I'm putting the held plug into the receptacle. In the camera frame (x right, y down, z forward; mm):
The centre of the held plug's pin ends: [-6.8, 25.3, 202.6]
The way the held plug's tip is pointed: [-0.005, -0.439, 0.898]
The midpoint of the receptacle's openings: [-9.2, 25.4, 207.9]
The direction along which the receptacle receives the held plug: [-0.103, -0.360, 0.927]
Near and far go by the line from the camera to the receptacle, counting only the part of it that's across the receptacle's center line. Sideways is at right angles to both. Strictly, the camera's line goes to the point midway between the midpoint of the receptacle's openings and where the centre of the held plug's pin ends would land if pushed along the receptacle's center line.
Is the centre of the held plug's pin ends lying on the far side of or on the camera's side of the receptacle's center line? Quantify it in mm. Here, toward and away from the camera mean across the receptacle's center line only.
camera's side, 2 mm
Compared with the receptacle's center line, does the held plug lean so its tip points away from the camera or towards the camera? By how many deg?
towards, 4°
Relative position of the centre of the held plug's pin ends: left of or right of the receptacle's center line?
right
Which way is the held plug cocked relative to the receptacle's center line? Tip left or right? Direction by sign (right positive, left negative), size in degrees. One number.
6
